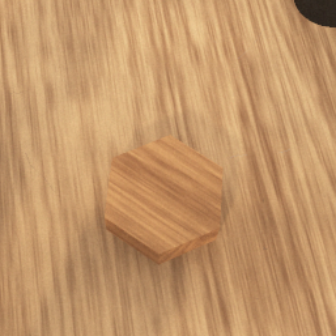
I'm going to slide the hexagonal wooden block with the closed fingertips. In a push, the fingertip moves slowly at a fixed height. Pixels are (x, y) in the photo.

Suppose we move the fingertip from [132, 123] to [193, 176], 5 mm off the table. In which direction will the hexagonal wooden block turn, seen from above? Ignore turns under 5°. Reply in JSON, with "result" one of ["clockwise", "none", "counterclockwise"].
{"result": "clockwise"}
